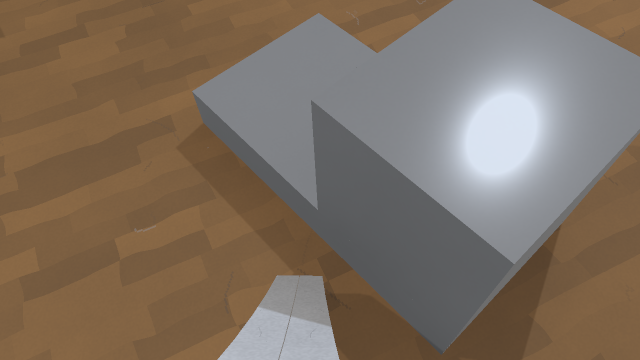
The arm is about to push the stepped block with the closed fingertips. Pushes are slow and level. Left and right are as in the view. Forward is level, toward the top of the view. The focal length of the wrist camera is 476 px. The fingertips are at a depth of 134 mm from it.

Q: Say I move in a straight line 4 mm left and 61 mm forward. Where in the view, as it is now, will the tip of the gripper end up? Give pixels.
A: [292, 121]

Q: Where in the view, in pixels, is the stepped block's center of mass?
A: [417, 155]

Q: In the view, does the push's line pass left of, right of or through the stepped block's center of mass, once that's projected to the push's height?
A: Left of it

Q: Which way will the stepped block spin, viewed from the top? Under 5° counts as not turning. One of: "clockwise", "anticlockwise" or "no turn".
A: clockwise
